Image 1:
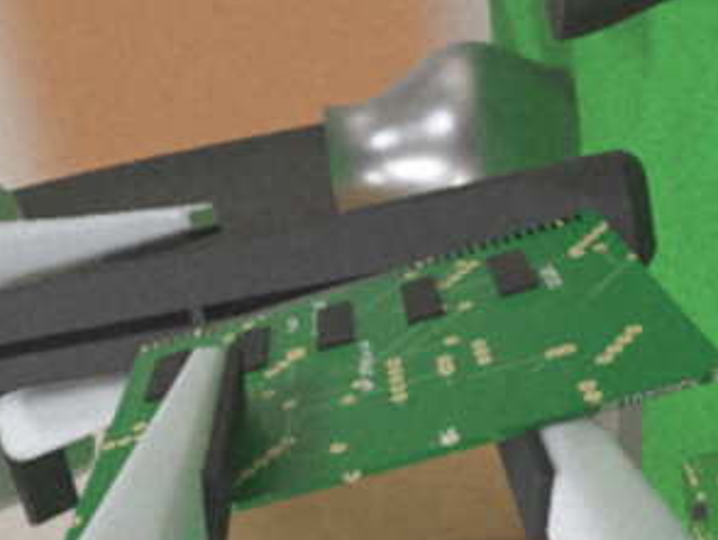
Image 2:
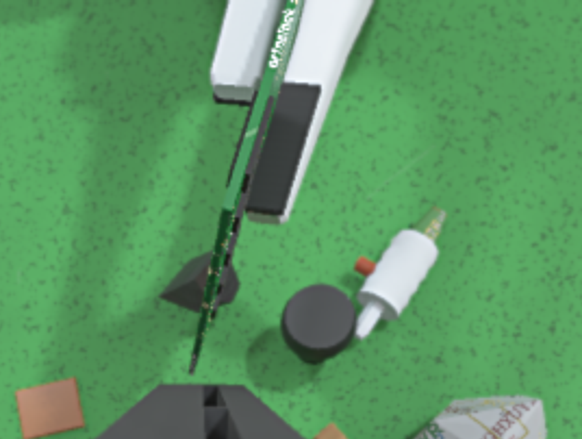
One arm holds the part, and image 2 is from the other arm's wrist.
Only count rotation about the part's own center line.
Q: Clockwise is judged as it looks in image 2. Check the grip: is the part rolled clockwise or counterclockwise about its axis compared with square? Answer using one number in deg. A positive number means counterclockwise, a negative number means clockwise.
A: -17
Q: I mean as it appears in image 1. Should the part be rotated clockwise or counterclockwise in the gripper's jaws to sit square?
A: clockwise
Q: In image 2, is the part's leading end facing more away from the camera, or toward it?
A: toward
